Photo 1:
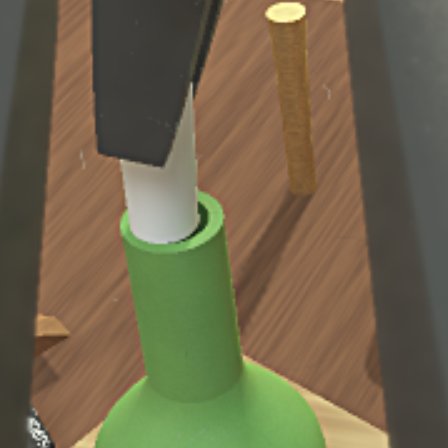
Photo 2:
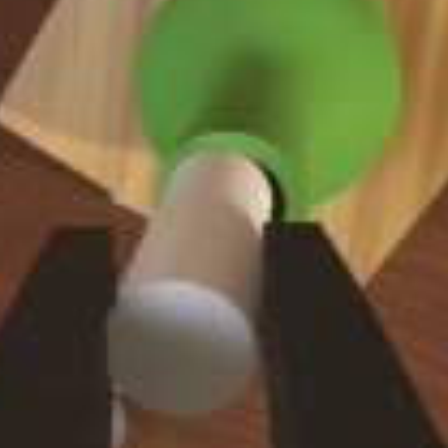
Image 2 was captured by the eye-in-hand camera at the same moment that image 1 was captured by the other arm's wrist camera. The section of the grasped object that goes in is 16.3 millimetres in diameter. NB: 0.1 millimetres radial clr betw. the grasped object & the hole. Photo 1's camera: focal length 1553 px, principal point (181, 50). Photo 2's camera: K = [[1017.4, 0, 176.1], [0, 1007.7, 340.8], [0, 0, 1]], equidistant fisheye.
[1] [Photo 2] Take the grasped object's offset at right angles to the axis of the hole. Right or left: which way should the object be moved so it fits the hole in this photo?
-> right
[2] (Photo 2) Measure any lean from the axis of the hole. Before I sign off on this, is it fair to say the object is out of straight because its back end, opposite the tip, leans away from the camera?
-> Yes
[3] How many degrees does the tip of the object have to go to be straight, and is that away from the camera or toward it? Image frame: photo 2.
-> 2°, away from the camera
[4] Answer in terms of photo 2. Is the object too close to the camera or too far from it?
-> Too close
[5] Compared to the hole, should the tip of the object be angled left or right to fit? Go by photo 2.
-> Right.
